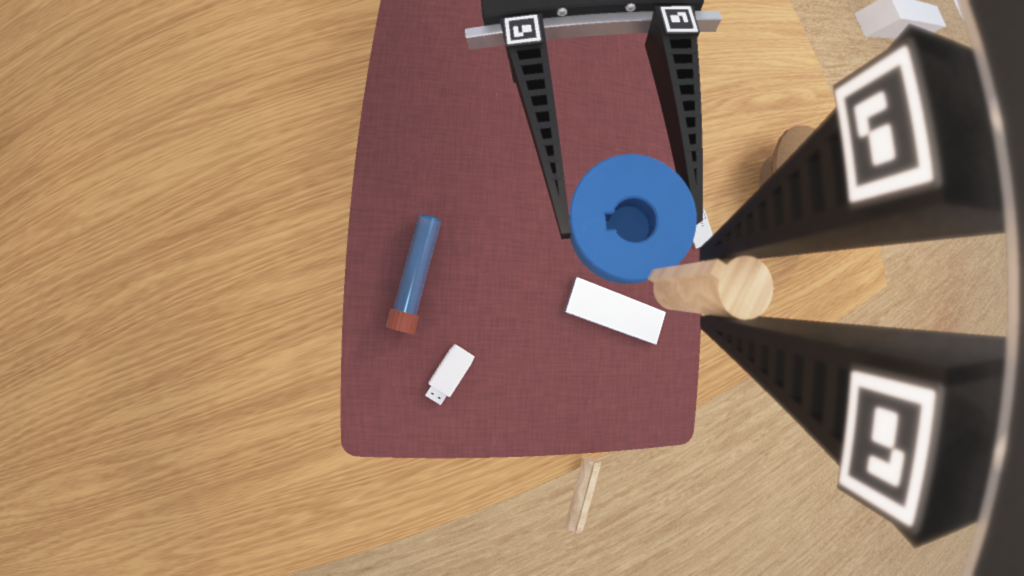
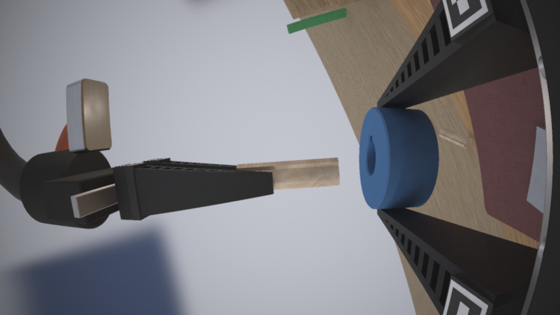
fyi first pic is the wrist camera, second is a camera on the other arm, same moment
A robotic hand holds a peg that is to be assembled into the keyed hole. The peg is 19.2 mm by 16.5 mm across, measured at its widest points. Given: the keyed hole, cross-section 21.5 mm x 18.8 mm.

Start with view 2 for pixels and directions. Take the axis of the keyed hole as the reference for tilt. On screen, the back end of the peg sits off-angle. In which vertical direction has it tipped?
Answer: Down
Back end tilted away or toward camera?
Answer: away
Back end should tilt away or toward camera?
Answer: toward
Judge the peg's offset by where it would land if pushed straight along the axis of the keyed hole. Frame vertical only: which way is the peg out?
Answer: Toward the bottom
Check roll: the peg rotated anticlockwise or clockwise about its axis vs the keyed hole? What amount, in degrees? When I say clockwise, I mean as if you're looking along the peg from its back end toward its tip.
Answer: clockwise, 34 degrees
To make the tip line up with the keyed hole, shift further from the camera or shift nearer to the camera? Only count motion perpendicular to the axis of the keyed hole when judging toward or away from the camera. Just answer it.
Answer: nearer
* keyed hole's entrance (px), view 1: [634, 219]
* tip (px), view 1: [673, 288]
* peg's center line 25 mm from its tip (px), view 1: [695, 288]
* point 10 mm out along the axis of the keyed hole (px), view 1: [638, 215]
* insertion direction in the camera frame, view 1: [0.09, 0.03, 1.00]
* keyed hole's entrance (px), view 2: [370, 157]
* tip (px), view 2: [337, 173]
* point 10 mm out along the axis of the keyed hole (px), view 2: [352, 157]
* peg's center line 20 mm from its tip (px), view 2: [307, 175]
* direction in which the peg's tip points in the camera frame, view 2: [0.99, -0.07, -0.09]
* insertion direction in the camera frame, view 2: [1.00, 0.00, -0.05]
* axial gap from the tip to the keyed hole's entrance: 13 mm
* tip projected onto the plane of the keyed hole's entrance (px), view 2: [357, 172]
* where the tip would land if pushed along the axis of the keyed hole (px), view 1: [666, 289]
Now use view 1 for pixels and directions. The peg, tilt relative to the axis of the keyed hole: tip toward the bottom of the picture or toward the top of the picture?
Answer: up
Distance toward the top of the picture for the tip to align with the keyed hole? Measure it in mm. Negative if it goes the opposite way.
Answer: 29
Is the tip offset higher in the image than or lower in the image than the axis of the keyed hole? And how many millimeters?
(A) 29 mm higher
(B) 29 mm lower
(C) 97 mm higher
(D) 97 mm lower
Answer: B
